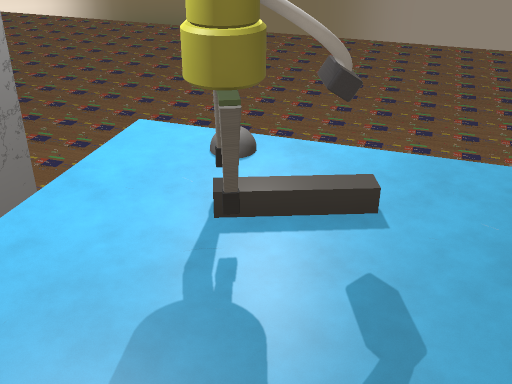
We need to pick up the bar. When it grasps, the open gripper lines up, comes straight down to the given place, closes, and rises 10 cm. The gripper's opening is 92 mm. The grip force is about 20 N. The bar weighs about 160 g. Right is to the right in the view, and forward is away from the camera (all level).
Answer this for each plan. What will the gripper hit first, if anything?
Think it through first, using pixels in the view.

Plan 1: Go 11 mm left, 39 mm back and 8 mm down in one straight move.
Path of the gripper's tip: [226, 186] to [213, 212]
Height above the table: 32 mm to 24 mm
After 24 mm, a finger hits the bar at [213, 179].
Answer: The bar
